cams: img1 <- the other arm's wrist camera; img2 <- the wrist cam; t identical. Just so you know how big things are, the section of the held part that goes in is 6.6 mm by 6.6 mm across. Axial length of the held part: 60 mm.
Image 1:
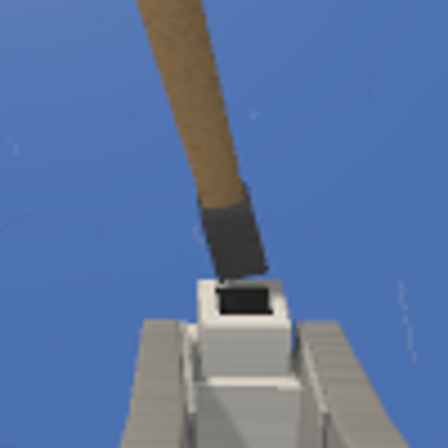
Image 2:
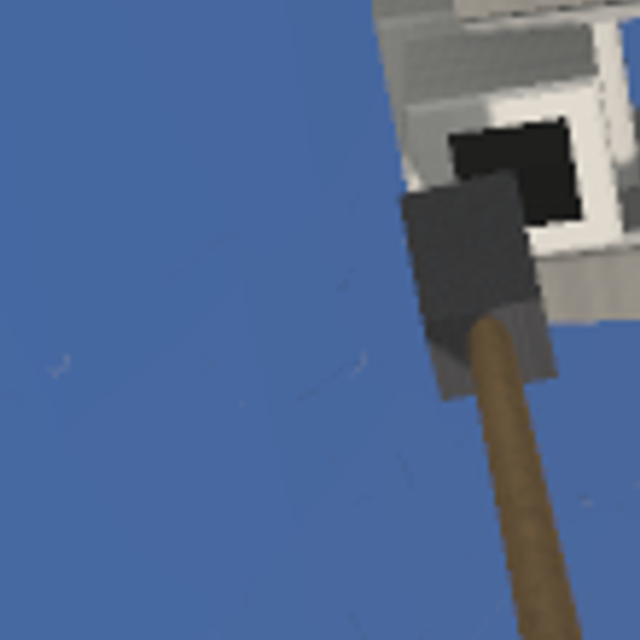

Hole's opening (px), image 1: x=243, y=300
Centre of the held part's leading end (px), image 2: x=464, y=220
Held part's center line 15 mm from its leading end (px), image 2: x=505, y=417

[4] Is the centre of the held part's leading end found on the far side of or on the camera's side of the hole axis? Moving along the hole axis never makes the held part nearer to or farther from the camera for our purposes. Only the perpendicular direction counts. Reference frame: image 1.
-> Far side
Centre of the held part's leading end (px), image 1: x=241, y=264
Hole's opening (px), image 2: x=516, y=177
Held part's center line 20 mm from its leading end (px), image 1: x=205, y=135

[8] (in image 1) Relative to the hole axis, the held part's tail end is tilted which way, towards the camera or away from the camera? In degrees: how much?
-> 6.5° towards

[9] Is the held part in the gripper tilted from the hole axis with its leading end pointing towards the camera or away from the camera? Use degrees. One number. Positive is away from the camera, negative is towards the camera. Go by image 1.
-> 6.5
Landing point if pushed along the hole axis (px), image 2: x=462, y=188
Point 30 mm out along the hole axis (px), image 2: x=540, y=480
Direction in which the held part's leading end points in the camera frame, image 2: [-0.17, -0.73, 0.66]
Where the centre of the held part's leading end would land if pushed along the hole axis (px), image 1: x=239, y=287

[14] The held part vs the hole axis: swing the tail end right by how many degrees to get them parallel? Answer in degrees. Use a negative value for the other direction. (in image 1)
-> 14.6

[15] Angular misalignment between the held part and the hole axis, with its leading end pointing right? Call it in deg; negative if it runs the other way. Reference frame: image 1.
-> 14.6

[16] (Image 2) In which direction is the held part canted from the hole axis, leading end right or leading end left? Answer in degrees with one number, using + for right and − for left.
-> -6.1

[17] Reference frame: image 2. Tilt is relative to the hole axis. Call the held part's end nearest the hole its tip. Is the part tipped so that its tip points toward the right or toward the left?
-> Its tip points toward the left.
